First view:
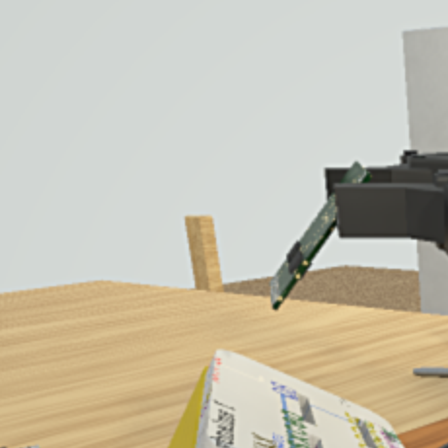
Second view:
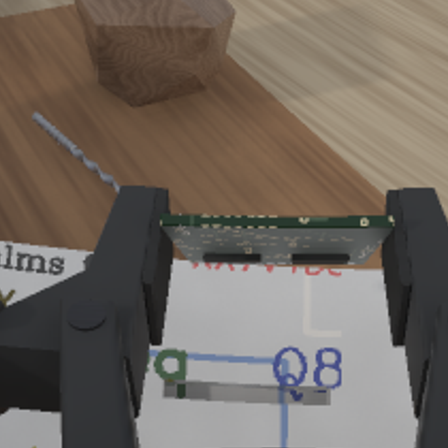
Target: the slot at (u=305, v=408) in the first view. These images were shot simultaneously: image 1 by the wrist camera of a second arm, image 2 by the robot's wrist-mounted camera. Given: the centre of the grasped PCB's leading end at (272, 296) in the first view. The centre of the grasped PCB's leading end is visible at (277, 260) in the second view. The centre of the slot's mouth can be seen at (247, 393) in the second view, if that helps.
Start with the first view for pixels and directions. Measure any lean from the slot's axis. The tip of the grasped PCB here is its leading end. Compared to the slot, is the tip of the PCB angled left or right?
Left.
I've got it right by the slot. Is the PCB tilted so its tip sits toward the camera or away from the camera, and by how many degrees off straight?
Tip away from the camera, 4°
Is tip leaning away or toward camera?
away
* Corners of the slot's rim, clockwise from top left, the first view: (296, 392), (307, 397), (316, 426), (303, 421)
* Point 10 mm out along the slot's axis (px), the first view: (320, 378)
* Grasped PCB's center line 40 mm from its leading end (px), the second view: (277, 226)
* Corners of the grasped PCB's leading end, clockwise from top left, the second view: (190, 254), (363, 255), (363, 264), (190, 263)
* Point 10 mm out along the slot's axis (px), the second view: (251, 386)
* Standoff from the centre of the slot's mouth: 25.6 mm
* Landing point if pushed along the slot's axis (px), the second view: (264, 293)
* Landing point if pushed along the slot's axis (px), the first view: (235, 377)
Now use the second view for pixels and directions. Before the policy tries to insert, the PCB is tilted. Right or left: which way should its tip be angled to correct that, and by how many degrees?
Left, 6 degrees
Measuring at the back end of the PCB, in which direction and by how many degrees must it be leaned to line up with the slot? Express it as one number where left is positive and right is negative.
-6°
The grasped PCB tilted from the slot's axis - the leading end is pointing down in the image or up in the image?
Up
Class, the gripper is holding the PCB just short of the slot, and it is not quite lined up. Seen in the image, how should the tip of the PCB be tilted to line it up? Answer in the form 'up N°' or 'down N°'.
down 9°
